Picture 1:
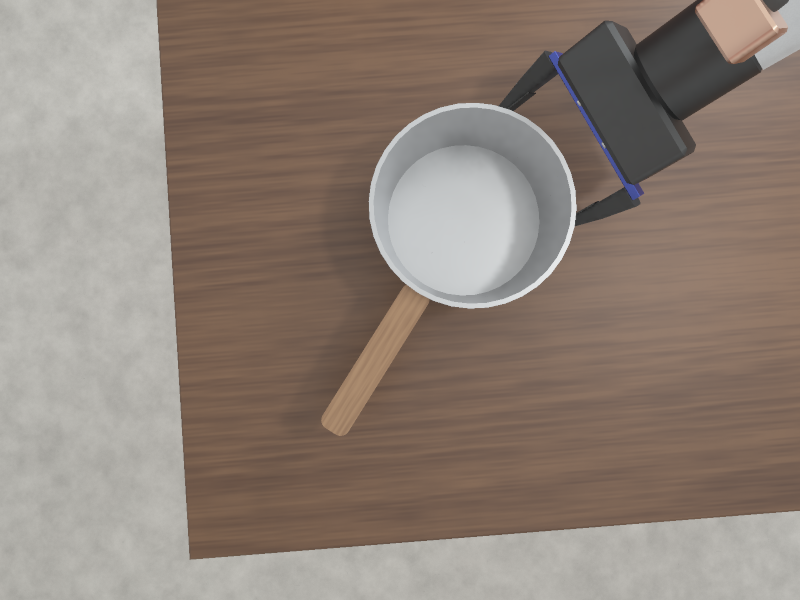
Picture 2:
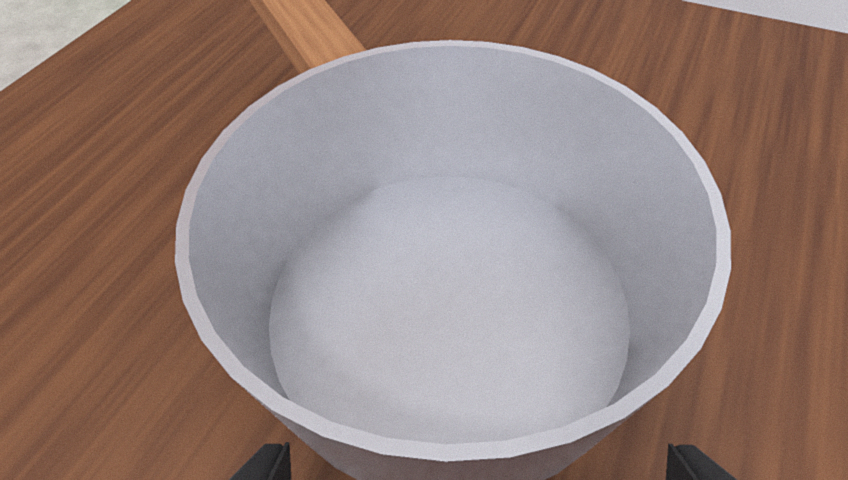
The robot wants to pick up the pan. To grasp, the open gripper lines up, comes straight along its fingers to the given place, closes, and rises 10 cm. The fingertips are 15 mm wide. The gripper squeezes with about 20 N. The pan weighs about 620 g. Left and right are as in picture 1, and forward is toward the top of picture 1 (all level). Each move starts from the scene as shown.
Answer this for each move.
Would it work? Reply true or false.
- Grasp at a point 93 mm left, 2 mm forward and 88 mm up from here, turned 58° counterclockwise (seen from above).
false
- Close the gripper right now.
false
